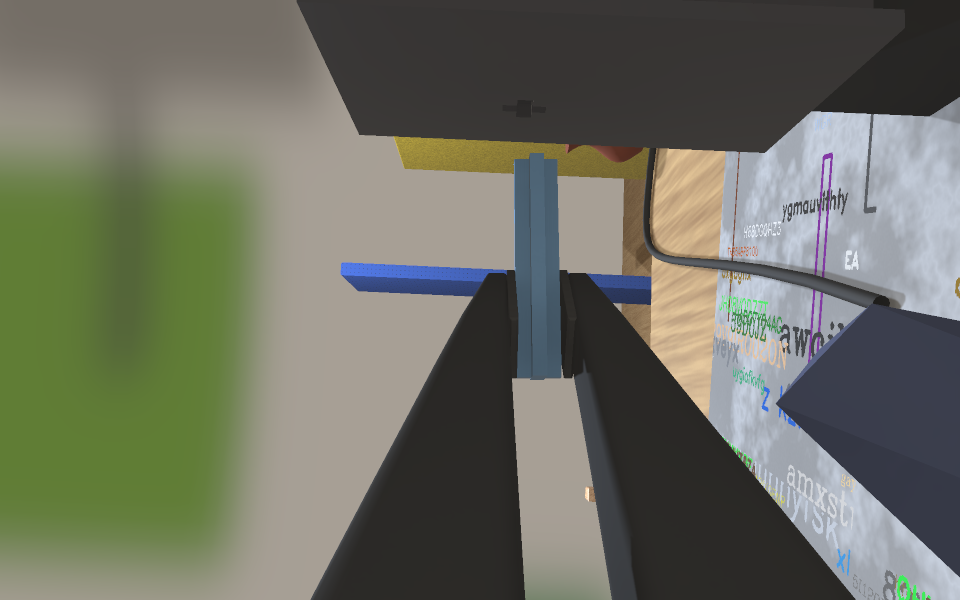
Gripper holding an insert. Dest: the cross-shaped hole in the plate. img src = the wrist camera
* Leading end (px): (535, 161)
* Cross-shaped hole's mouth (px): (524, 109)
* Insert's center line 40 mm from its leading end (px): (538, 367)
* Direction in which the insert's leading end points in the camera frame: [0.00, -0.98, 0.19]
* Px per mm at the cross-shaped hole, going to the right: 5.1
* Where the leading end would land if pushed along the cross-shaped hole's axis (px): (537, 108)
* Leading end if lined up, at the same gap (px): (522, 162)
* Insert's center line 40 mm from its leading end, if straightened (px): (527, 368)
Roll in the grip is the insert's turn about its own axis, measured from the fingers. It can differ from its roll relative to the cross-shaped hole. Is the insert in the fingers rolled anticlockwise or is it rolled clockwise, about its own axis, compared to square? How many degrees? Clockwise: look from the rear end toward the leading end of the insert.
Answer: 0.0°
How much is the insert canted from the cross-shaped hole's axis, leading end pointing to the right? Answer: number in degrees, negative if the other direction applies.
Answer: -2.9
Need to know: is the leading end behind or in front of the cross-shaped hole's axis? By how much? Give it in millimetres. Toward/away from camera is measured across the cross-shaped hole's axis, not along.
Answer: In front, 0.7 mm
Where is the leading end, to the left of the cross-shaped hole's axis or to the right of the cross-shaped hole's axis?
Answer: Right
